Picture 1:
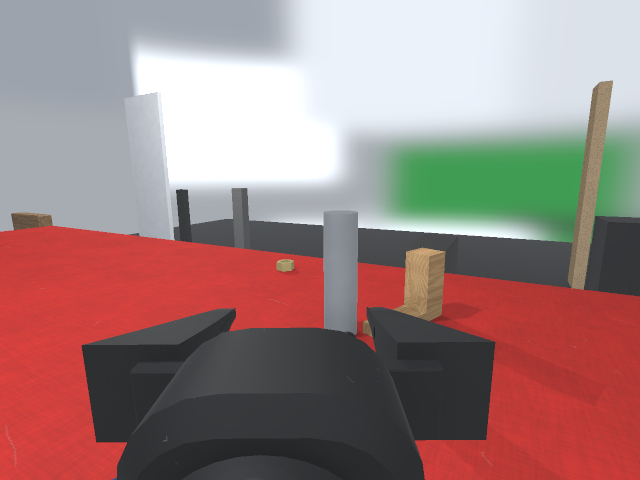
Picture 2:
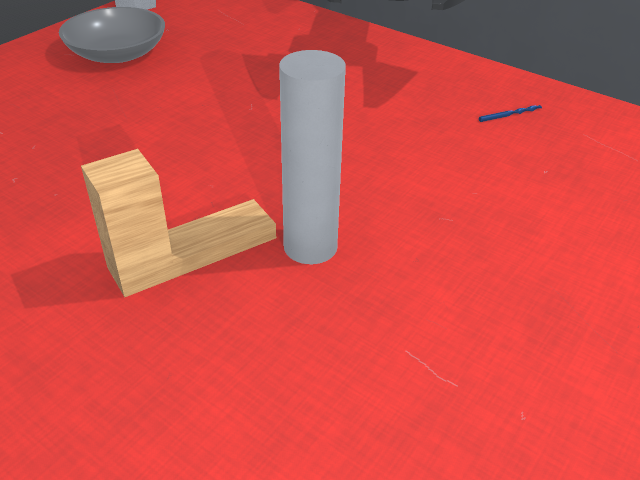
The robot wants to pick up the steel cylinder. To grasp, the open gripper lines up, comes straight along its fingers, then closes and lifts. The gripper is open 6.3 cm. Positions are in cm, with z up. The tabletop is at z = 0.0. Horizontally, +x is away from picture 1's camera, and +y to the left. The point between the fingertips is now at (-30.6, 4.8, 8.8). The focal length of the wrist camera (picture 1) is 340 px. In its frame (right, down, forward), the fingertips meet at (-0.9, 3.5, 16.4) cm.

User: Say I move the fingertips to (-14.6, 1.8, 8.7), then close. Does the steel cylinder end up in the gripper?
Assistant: Yes

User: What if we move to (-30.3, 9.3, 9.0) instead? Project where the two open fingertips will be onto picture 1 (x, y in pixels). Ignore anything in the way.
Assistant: (144, 308) and (273, 307)

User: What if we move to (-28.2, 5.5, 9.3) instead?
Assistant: (232, 286) and (347, 285)

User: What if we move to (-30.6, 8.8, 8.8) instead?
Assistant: (153, 313) and (284, 312)

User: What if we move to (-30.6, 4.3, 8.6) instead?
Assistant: (246, 317) and (376, 316)
